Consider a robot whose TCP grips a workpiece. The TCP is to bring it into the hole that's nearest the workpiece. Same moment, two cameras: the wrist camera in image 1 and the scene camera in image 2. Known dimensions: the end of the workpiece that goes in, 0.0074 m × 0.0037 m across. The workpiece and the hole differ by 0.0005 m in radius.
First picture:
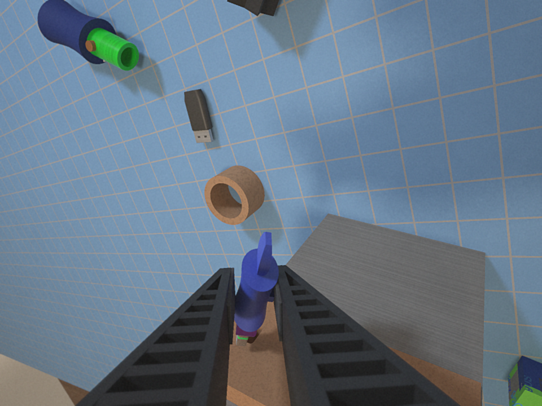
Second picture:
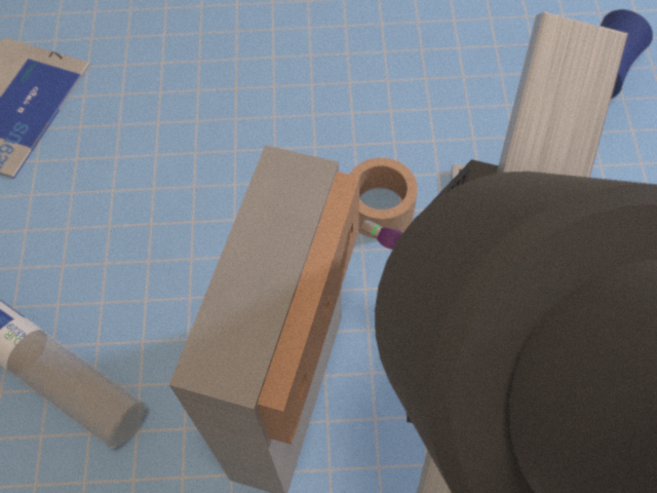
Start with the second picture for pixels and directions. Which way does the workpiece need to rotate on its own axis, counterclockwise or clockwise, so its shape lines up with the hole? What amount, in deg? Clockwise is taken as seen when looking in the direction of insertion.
31° clockwise
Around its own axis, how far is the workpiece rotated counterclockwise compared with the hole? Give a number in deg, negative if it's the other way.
31
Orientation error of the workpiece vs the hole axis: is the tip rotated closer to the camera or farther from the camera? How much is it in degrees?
6° farther
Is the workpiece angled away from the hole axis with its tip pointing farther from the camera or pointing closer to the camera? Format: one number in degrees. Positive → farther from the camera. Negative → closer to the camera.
6
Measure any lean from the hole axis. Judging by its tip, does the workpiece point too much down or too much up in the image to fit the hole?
up
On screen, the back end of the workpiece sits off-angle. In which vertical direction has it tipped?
Down
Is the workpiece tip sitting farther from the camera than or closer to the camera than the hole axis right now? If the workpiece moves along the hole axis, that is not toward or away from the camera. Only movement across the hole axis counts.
Closer
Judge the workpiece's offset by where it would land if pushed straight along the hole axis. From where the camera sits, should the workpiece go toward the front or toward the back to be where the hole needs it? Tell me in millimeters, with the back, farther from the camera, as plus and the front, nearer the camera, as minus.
+6 mm
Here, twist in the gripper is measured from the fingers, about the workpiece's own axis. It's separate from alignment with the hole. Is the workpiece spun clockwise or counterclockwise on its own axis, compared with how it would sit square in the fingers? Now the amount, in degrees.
2° clockwise
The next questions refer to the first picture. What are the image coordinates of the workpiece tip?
[241, 337]
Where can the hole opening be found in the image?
[252, 334]
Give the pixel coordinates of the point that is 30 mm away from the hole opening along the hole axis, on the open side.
[249, 271]
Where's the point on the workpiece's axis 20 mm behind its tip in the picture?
[251, 300]
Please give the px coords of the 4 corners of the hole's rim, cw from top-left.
[252, 324], [263, 328], [251, 344], [240, 339]
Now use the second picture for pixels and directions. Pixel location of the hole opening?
[351, 231]
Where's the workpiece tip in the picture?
[364, 224]
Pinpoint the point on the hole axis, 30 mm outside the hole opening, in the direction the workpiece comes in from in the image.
[432, 251]
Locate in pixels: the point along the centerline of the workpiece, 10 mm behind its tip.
[389, 237]
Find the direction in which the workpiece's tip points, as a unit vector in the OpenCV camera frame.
[-0.86, -0.44, 0.24]
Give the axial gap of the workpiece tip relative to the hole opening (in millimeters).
5
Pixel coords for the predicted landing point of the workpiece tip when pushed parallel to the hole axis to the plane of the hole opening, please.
[351, 221]
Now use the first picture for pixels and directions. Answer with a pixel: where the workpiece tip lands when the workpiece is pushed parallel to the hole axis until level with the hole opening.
[241, 346]
